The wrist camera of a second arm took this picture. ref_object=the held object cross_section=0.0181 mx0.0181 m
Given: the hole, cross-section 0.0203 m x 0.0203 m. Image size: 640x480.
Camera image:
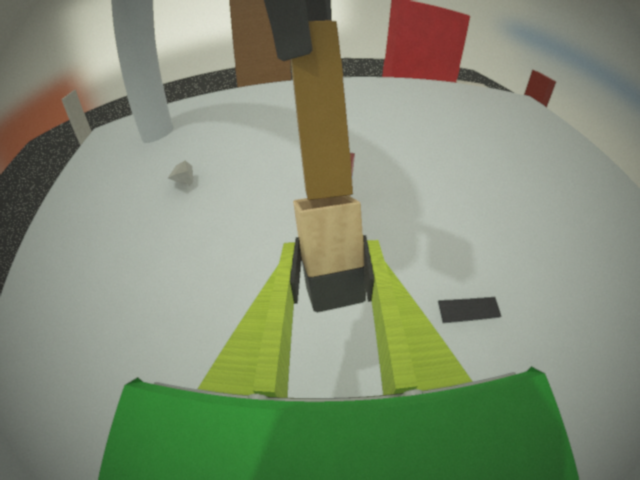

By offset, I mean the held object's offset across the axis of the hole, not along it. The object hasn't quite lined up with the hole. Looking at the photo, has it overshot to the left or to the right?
It has overshot to the right.
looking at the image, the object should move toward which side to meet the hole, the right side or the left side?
the left side
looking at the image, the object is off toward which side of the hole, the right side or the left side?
the right side
